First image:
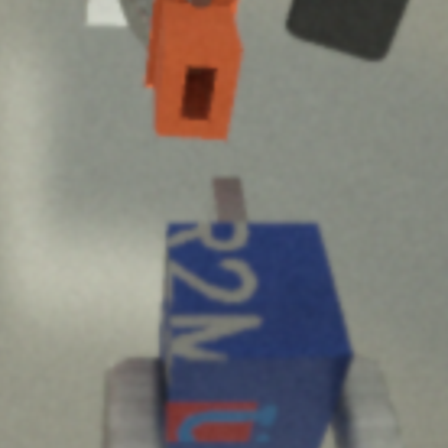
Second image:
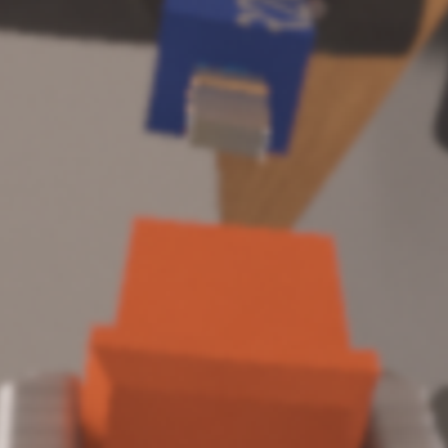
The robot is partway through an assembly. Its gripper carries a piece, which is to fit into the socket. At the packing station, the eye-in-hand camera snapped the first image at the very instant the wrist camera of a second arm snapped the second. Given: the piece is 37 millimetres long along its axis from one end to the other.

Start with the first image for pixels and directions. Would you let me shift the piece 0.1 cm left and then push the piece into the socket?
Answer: No. Roll the piece 4° clockwise, as seen from its rear end. Then make that move, and push it straight in.

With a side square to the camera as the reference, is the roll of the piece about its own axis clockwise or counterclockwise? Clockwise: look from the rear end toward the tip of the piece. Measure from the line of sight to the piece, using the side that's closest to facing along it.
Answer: Clockwise

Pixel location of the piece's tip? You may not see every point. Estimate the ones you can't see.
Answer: (222, 201)

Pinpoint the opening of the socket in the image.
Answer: (198, 93)

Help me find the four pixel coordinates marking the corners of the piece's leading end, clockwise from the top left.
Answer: (212, 176), (239, 176), (232, 225), (207, 225)

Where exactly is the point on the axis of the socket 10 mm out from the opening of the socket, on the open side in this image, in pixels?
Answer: (202, 125)

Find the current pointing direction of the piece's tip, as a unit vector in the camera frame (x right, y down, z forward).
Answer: [0.05, -0.51, 0.86]

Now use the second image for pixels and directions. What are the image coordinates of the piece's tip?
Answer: (227, 138)

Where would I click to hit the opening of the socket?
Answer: (224, 285)

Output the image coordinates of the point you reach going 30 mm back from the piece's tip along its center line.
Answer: (227, 49)

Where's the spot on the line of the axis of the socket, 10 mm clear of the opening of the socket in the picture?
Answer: (225, 232)

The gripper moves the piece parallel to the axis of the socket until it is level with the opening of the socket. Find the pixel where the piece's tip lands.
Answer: (226, 271)

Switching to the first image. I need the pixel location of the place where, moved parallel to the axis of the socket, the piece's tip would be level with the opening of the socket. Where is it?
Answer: (206, 94)
